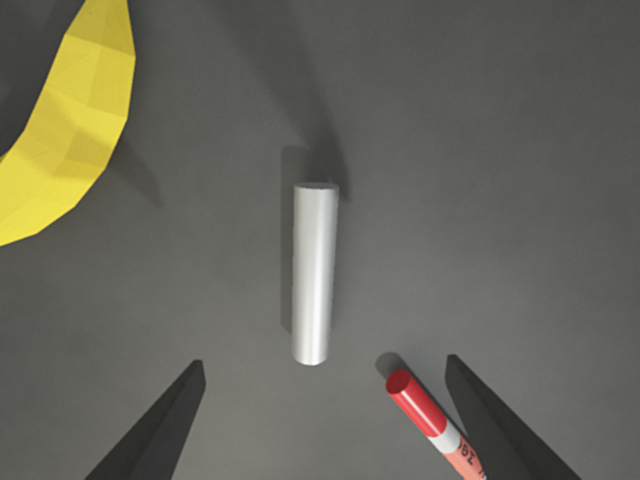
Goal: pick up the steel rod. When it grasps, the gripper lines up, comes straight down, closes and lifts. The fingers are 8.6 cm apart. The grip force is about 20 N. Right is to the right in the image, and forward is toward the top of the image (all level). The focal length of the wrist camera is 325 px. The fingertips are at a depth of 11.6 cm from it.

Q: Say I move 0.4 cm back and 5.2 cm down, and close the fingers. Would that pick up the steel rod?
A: Yes.

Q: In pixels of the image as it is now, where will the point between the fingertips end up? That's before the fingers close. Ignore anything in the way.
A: (324, 304)
